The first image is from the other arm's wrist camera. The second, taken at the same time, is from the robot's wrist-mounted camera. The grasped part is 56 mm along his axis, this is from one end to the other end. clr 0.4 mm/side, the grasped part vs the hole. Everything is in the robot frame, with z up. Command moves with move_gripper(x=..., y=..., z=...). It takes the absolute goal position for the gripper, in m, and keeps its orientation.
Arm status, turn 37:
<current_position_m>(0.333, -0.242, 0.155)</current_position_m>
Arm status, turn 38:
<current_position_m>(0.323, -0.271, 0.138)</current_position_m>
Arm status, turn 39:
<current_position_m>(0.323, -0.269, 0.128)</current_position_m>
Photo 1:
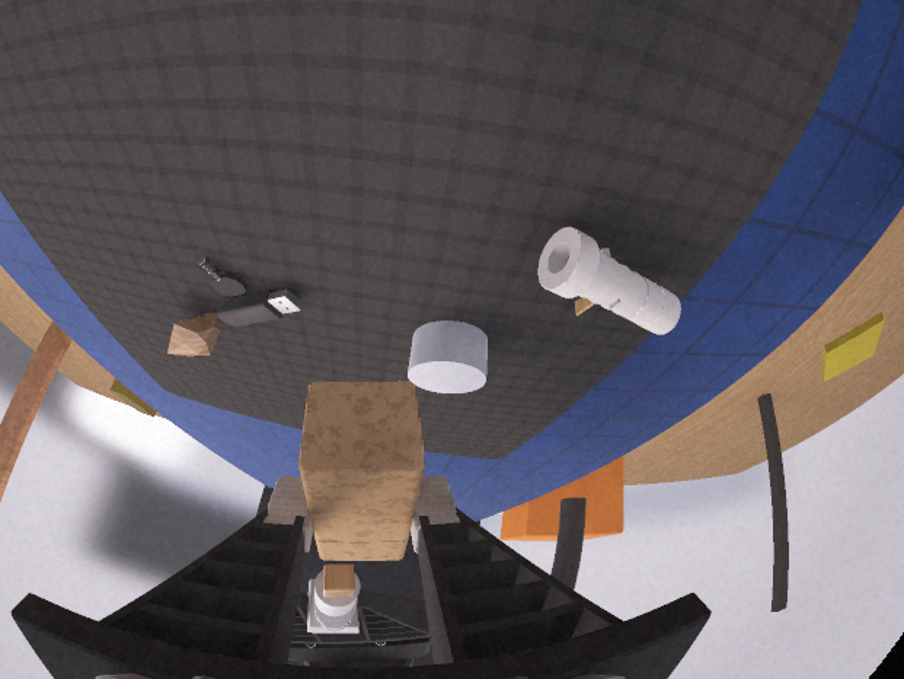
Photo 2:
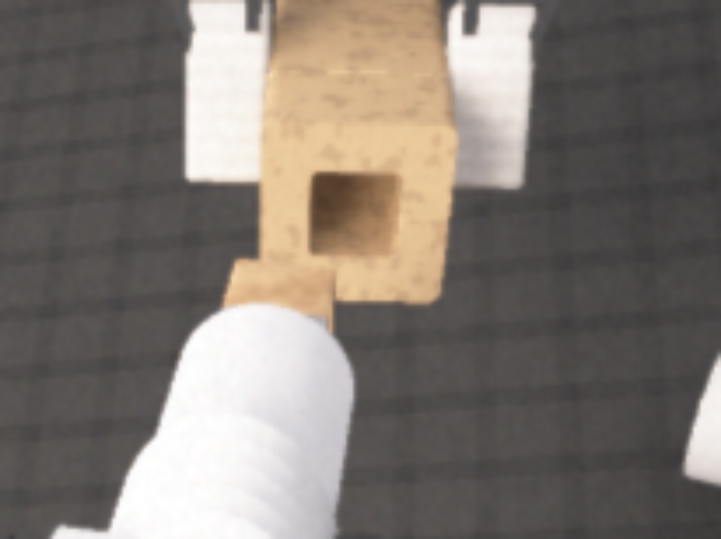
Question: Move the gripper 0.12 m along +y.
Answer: move_gripper(x=0.323, y=-0.149, z=0.128)
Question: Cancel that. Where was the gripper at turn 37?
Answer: (0.333, -0.242, 0.155)
